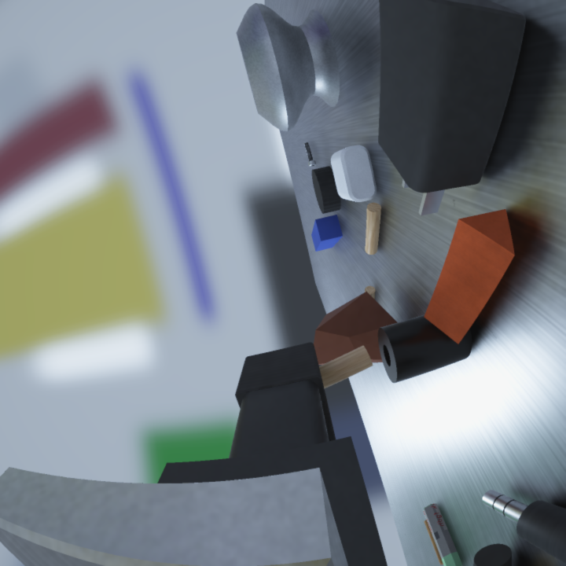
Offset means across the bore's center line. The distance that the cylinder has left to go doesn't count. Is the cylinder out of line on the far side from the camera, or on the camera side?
On the camera side, 3.4 mm.

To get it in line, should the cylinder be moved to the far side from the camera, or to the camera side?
To the far side from the camera, 3.4 mm.

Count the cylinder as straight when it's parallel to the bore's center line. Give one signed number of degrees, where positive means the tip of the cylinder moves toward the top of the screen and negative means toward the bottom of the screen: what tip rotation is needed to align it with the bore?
-11

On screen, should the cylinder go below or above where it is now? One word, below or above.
below

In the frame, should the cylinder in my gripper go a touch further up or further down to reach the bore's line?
down

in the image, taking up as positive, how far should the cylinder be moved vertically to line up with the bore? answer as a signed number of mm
-1.9 mm

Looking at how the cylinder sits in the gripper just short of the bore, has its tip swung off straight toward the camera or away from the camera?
Its tip has swung 5° toward the camera.

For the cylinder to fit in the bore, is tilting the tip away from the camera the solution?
Yes
